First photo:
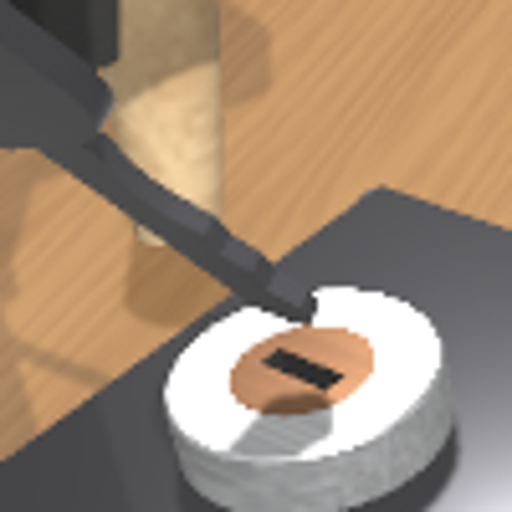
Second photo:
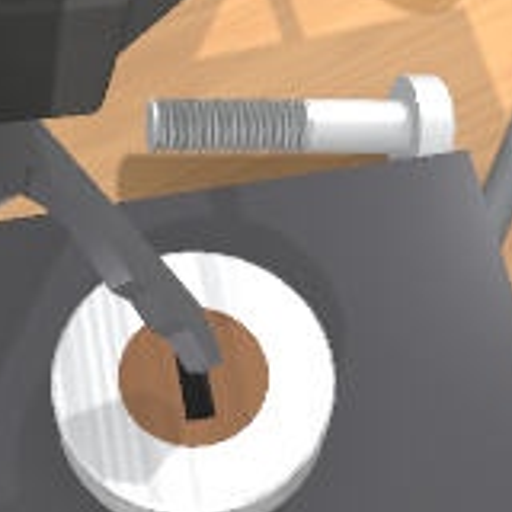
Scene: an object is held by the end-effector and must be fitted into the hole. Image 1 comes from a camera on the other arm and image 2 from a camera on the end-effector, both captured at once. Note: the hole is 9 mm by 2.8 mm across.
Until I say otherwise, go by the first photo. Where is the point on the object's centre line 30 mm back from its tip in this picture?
[62, 135]
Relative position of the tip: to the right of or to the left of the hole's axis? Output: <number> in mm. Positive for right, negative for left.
+1.7
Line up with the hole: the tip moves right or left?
left
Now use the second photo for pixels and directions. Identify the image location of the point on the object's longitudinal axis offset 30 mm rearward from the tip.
[12, 137]
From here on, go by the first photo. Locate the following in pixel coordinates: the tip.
[308, 315]
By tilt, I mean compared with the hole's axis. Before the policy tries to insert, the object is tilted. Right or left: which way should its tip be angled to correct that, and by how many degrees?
Left, 35 degrees
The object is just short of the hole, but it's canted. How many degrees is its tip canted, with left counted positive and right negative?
-35°
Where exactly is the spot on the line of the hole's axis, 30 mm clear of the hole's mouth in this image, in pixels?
[236, 94]
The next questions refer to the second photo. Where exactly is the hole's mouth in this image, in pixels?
[193, 375]
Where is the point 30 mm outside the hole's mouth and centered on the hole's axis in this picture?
[197, 214]
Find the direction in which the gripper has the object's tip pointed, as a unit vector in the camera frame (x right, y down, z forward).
[0.62, 0.61, 0.50]
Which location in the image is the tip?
[210, 358]
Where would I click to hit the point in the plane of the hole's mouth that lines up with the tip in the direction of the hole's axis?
[209, 383]
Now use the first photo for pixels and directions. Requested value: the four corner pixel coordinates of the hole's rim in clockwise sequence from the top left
[259, 363], [279, 348], [346, 375], [326, 391]
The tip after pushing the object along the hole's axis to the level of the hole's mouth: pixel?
[319, 365]
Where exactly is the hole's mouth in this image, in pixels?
[302, 369]
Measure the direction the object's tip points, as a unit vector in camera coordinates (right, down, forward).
[0.68, 0.49, 0.54]
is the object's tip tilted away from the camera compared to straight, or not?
yes
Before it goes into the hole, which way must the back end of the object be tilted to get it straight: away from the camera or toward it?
The back end must be tilted 2° away from the camera.
